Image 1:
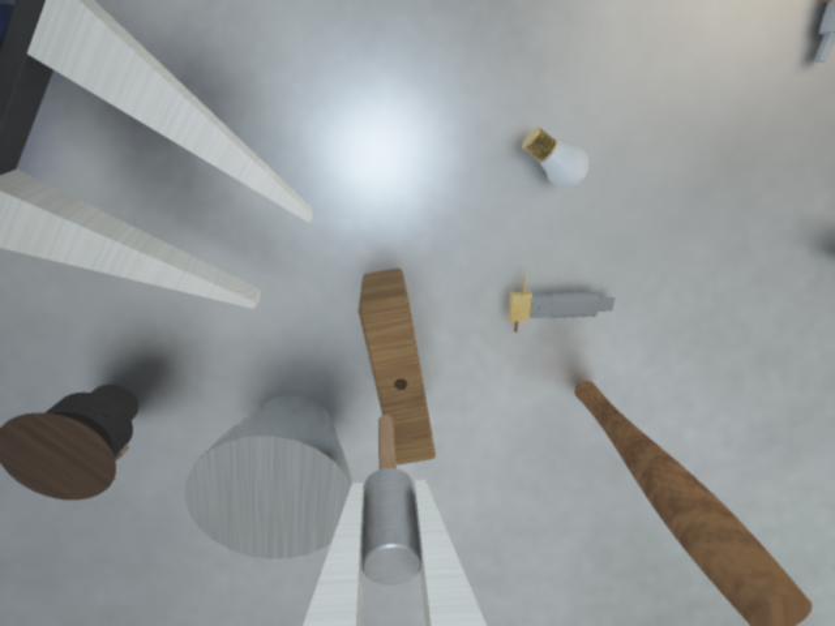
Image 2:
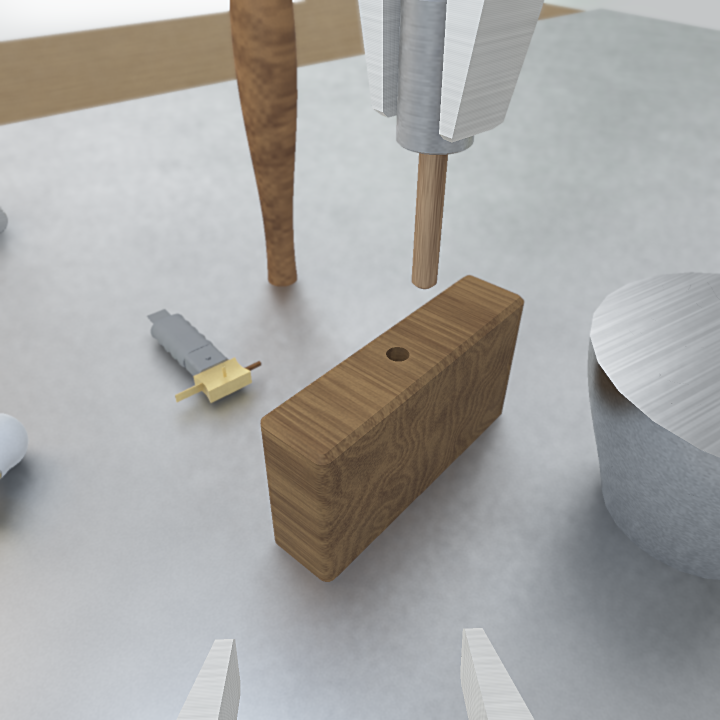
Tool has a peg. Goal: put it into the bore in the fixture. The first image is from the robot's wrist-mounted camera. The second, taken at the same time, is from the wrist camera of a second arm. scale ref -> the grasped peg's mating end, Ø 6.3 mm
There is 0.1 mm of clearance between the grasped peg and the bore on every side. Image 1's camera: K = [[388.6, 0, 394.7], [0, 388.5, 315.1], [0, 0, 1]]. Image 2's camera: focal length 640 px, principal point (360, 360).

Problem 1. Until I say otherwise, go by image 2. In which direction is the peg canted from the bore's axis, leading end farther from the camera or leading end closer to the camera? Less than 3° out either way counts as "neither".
neither

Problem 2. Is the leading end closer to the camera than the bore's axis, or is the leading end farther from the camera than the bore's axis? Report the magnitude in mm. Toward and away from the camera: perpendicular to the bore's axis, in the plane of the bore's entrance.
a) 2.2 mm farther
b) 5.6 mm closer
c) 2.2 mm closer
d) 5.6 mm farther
b
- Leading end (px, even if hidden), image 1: (385, 419)
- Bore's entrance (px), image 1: (400, 384)
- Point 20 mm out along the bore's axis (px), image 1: (403, 409)
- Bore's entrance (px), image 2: (397, 354)
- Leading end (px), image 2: (423, 284)
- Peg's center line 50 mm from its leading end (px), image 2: (439, 69)
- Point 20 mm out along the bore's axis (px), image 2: (401, 294)
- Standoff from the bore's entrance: 26.8 mm
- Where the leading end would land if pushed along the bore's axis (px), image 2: (417, 368)
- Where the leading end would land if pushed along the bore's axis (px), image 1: (384, 384)

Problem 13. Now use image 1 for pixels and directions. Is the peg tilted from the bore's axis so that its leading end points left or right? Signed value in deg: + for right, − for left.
-1

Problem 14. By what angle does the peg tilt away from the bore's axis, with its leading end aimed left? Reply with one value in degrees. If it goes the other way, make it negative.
+1

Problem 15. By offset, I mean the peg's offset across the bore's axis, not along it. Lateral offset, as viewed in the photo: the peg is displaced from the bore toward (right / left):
Left

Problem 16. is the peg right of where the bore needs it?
no
